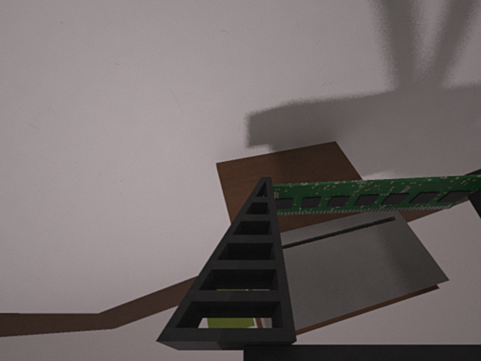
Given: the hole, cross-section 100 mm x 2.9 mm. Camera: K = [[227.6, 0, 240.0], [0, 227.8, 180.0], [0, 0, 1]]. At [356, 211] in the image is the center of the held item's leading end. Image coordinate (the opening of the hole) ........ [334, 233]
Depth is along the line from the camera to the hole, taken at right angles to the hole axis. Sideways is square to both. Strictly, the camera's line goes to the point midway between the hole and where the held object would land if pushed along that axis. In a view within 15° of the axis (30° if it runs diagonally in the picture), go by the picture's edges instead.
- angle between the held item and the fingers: 84 degrees
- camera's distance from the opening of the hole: 17.8 cm
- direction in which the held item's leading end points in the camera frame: [0.09, 0.56, 0.82]
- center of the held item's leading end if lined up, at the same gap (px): [357, 208]
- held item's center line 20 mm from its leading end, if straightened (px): [374, 192]
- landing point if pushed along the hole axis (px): [334, 235]

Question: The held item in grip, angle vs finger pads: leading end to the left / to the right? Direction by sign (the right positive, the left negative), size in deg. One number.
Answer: +5

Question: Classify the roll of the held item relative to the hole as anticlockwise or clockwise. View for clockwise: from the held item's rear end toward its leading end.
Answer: clockwise

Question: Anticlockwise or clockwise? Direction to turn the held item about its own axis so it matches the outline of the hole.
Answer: anticlockwise

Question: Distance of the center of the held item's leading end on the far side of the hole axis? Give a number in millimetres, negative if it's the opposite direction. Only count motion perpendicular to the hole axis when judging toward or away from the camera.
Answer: -1.6

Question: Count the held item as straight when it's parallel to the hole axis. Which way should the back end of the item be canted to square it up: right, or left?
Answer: It should be canted right.

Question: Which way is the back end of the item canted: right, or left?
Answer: It's canted left.

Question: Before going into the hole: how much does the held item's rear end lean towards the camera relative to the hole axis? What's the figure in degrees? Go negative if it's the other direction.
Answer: +6

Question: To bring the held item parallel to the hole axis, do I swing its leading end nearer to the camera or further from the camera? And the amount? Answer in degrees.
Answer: 6 degrees nearer
